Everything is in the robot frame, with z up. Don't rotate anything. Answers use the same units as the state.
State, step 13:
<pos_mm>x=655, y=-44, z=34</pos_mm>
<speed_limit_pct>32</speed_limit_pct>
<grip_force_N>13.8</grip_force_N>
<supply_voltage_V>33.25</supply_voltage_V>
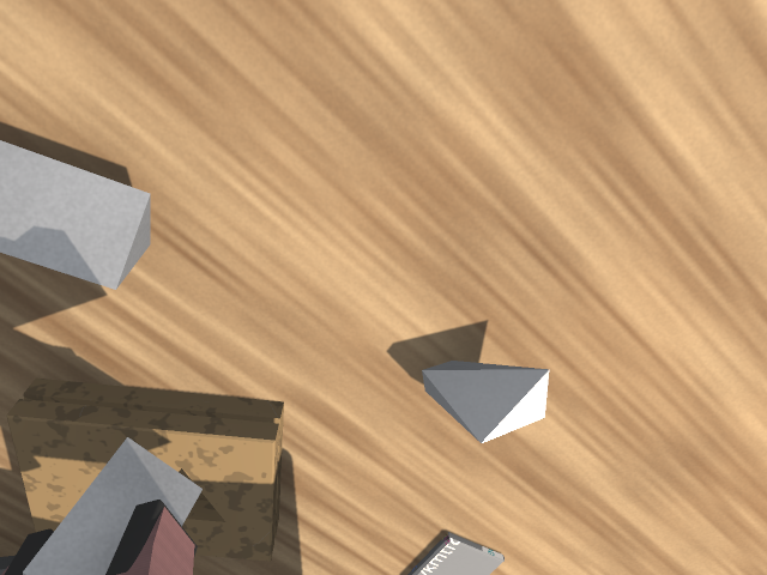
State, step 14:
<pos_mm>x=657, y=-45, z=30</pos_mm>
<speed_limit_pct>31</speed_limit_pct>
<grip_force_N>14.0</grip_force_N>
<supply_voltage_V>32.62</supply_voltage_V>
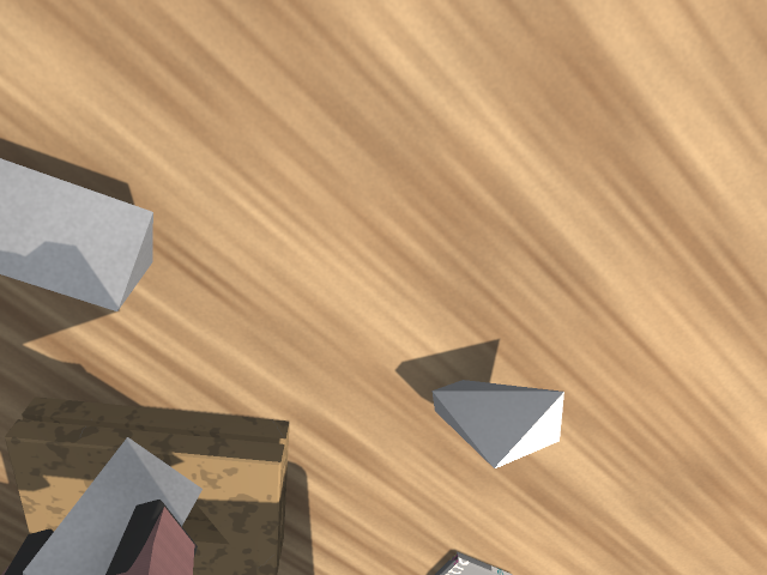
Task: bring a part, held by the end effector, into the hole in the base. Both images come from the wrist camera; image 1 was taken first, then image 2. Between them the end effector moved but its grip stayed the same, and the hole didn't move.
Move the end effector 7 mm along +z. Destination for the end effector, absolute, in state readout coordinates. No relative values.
x=657, y=-45, z=37
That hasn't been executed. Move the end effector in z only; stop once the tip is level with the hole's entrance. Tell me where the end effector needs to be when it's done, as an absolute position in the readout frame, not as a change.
x=657, y=-45, z=25
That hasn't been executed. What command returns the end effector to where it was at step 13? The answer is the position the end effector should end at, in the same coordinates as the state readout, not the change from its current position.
x=655, y=-44, z=34
